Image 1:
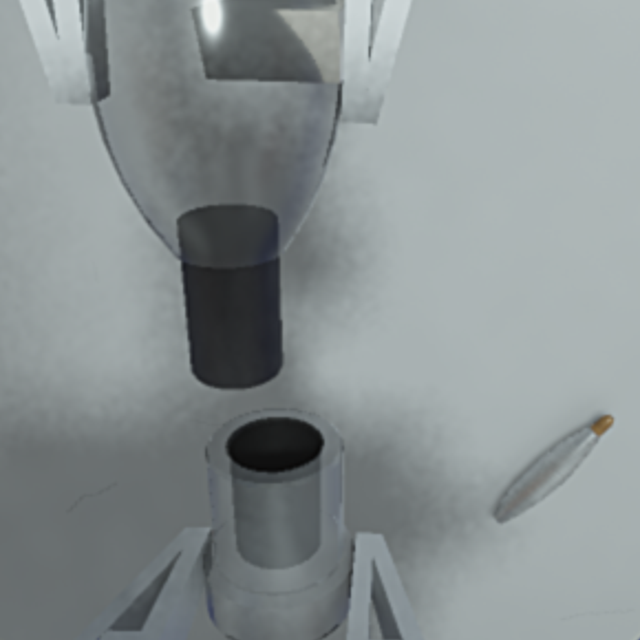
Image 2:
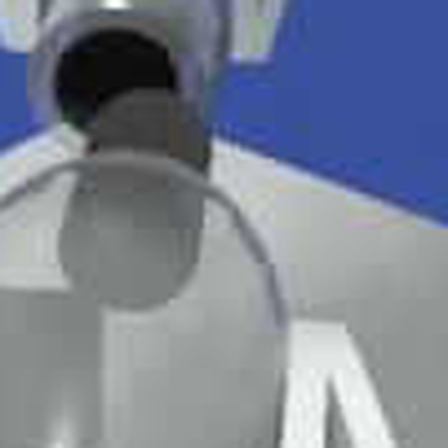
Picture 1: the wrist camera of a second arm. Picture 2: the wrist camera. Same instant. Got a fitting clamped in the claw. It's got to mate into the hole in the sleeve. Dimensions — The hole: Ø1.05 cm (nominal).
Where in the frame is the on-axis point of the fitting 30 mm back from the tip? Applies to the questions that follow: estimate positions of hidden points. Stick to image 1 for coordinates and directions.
[219, 88]

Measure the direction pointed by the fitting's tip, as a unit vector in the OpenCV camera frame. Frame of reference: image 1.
[-0.02, 0.90, 0.44]

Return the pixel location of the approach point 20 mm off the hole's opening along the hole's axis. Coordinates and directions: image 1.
[268, 283]

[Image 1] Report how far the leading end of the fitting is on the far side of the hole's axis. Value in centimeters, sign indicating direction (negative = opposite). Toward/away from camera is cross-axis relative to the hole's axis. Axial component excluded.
0.14

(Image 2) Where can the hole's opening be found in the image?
[116, 87]

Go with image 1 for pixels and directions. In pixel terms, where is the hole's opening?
[275, 443]

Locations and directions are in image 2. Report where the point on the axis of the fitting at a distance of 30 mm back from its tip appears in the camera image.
[106, 351]

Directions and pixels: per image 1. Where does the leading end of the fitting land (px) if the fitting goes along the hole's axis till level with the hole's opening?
[242, 438]

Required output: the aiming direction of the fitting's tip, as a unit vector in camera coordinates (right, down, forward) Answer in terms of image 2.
[0.00, -0.28, 0.96]

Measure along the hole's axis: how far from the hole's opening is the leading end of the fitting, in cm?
0.94 cm

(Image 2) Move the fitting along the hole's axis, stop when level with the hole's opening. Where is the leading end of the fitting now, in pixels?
[161, 96]

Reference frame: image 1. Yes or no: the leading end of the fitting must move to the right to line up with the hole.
yes

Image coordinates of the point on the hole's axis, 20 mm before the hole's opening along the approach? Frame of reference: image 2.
[85, 194]

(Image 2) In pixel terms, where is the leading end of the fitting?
[151, 143]

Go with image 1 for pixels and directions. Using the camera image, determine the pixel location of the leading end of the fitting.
[237, 367]

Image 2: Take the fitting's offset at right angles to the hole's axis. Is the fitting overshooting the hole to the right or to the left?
right

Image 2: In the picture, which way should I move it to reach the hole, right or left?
left
